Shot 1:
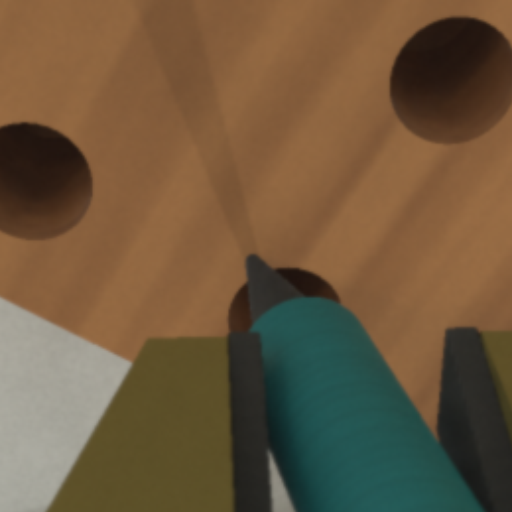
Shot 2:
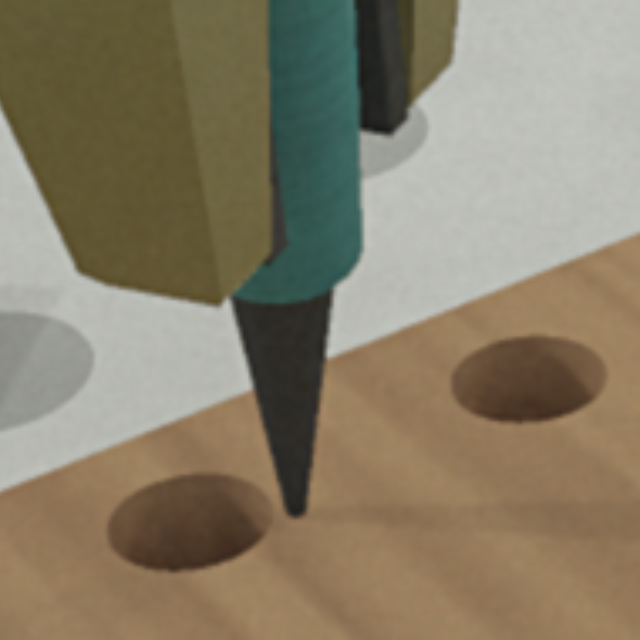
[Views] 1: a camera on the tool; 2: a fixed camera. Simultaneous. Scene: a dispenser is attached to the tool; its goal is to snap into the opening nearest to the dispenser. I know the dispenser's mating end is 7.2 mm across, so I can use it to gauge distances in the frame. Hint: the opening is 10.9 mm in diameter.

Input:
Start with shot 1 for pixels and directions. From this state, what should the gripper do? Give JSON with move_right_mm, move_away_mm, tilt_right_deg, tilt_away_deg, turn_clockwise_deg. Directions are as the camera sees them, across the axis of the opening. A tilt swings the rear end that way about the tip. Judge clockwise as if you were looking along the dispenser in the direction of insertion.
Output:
{"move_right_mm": 2.6, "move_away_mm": 6.4, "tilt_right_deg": -9, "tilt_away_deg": 8, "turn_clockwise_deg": 0}
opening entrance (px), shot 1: [285, 319]
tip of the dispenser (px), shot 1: [252, 261]
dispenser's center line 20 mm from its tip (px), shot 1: [296, 344]
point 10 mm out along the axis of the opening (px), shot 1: [291, 377]
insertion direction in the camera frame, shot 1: [-0.04, -0.64, 0.77]
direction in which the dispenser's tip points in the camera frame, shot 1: [-0.19, -0.51, 0.84]
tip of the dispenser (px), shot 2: [296, 509]
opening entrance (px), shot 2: [190, 521]
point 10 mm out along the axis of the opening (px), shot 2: [170, 394]
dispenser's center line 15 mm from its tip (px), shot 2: [285, 344]
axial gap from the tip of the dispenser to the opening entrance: 0.3 mm
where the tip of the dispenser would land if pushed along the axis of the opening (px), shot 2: [296, 513]
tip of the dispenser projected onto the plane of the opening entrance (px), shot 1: [252, 260]
